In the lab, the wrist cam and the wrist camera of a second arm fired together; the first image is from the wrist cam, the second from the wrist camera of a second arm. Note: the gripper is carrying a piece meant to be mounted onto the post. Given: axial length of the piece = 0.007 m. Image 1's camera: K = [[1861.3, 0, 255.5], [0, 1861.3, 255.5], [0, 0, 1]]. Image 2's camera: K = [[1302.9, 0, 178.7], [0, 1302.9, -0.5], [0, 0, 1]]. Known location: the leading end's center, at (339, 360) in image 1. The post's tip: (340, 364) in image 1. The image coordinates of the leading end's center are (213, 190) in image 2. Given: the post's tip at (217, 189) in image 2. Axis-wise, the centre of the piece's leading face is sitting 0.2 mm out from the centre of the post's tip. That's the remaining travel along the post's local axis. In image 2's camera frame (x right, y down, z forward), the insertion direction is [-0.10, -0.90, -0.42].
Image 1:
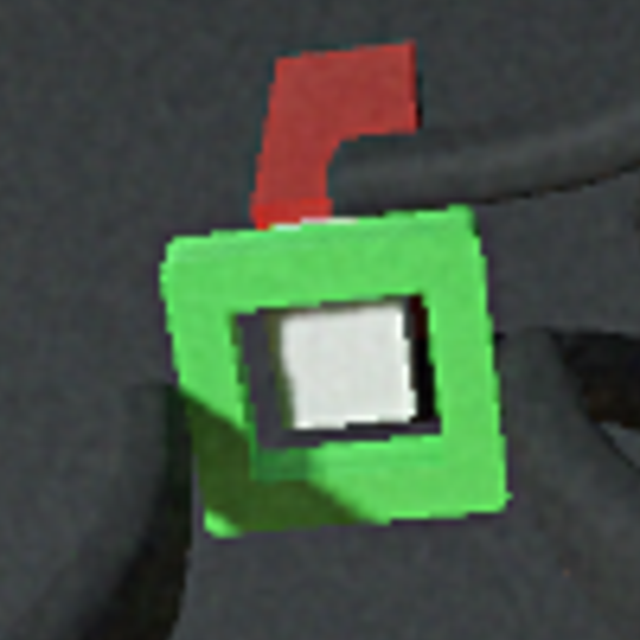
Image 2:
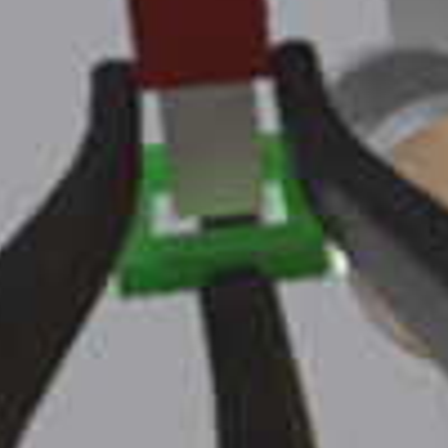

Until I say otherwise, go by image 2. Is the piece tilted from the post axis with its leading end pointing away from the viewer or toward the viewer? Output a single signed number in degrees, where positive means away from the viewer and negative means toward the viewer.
0
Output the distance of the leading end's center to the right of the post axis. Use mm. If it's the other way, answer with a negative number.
-1
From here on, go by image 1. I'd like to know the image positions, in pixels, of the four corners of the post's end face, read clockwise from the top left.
(263, 311), (399, 297), (414, 417), (282, 429)
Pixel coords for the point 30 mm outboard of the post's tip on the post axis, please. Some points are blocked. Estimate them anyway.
(332, 512)
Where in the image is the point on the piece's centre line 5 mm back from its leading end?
(338, 382)
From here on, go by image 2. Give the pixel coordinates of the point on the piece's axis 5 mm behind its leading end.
(216, 216)
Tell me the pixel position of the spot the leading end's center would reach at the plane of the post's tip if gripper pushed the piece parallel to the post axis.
(213, 189)
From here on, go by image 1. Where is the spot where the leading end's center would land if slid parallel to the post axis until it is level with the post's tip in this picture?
(339, 359)
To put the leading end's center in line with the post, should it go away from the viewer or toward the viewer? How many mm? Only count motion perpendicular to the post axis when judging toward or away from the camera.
away, 1 mm
